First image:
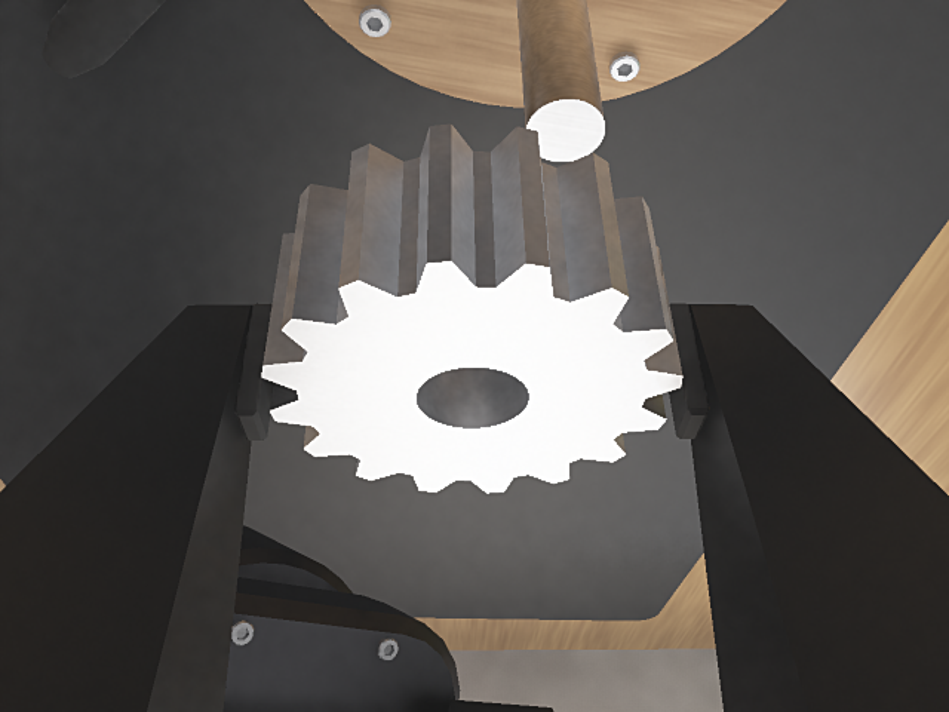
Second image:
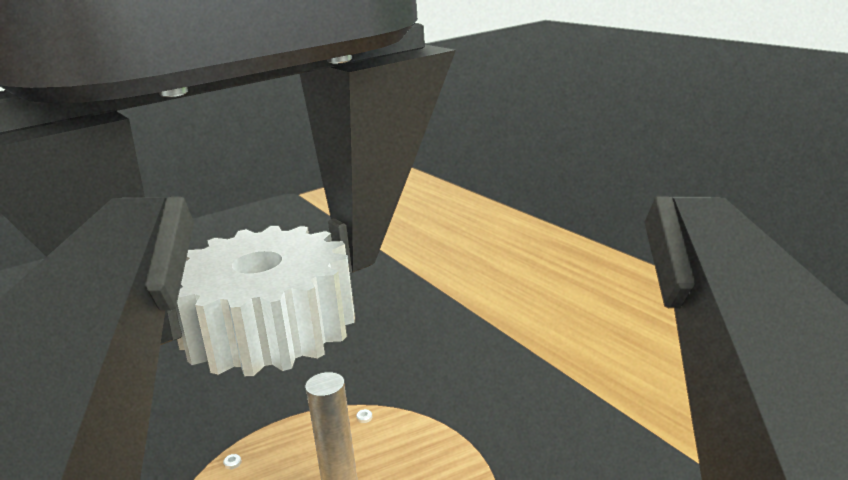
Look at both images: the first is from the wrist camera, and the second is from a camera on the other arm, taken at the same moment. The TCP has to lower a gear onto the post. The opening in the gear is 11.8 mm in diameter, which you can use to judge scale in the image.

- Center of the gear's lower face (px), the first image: (470, 271)
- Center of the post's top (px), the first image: (565, 131)
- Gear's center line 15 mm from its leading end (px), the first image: (472, 379)
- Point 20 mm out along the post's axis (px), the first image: (577, 244)
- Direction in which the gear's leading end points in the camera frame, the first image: [-0.02, -0.81, 0.58]
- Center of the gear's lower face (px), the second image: (268, 325)
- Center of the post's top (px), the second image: (324, 383)
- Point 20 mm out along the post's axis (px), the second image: (315, 320)
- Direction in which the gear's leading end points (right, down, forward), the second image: [0.07, 0.91, 0.42]
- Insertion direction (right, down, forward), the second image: [0.07, 0.90, 0.42]
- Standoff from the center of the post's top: 24 mm
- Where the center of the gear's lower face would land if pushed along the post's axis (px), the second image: (283, 403)
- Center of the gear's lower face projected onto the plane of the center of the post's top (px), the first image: (468, 132)
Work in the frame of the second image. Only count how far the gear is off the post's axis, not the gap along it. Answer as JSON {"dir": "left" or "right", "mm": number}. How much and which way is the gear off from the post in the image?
{"dir": "left", "mm": 12}
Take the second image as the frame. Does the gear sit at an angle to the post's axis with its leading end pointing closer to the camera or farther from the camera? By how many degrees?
0°
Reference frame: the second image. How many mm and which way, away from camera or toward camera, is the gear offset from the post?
5 mm toward the camera.
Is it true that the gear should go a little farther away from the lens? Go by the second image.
Yes
